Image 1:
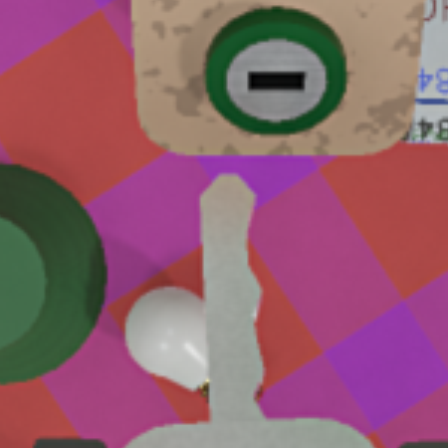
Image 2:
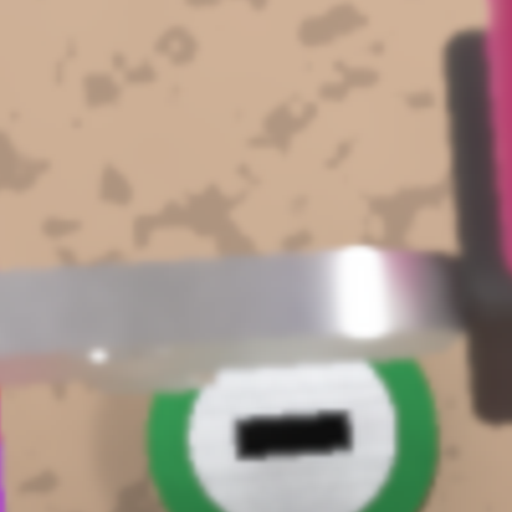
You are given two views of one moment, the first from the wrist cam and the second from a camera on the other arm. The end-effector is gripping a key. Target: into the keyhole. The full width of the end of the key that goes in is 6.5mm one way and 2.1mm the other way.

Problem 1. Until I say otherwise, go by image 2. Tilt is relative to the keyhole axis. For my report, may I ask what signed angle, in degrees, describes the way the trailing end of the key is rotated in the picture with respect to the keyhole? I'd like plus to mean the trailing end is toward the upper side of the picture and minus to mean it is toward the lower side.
-10°
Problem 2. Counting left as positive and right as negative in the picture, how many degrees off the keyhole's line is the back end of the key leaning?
-4°
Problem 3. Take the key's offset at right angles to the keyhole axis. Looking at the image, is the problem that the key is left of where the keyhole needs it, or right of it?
It's left of it.
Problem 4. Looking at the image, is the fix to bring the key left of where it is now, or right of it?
The fix is to bring it right.
